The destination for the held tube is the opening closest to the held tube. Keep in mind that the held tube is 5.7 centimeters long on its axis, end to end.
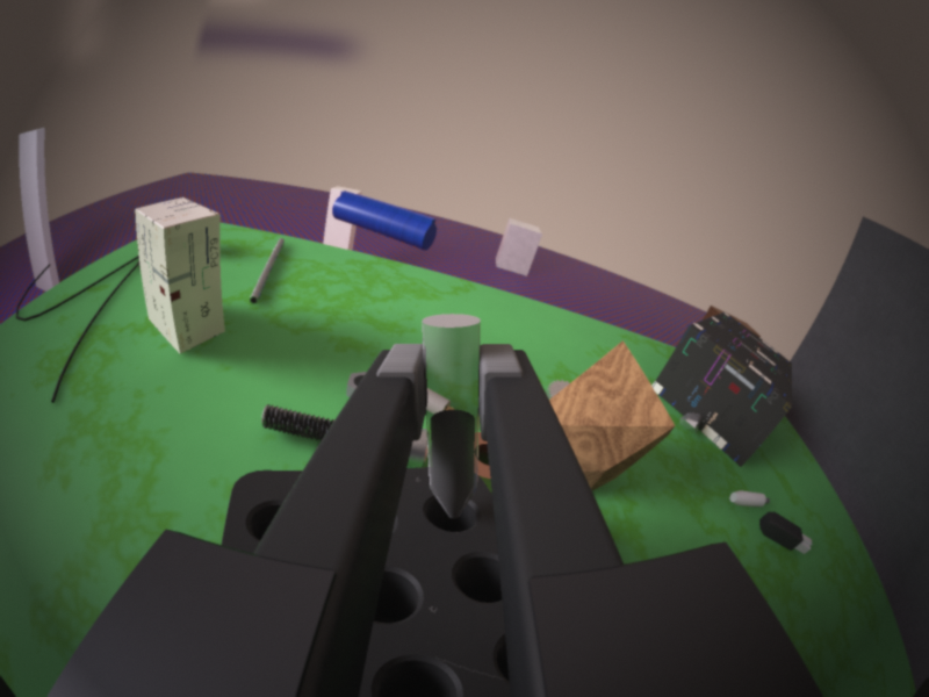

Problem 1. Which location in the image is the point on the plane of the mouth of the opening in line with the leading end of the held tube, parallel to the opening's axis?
(454, 515)
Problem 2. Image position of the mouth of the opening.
(451, 511)
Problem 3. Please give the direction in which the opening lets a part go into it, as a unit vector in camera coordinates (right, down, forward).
[-0.17, 0.94, 0.29]
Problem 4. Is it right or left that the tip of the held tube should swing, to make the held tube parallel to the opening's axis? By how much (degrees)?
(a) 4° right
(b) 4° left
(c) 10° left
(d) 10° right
c
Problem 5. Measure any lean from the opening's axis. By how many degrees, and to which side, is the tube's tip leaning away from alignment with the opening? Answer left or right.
10 degrees, right
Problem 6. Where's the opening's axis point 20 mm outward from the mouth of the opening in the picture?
(463, 457)
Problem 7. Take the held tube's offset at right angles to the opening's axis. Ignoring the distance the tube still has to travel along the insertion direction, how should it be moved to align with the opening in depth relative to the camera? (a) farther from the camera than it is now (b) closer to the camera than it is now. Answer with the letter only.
a
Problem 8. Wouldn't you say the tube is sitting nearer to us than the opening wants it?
Yes
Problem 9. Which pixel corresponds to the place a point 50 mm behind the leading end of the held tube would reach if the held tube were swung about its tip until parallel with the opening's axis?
(489, 352)
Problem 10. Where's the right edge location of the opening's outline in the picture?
(477, 516)
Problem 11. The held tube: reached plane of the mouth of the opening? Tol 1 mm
Yes
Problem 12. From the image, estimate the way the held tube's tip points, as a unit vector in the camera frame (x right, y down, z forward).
[0.00, 0.95, 0.30]
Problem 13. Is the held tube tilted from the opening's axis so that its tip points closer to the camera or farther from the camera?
Farther
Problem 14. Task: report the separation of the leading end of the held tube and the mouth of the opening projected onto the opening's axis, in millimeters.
0.4 mm
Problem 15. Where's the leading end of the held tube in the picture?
(454, 514)
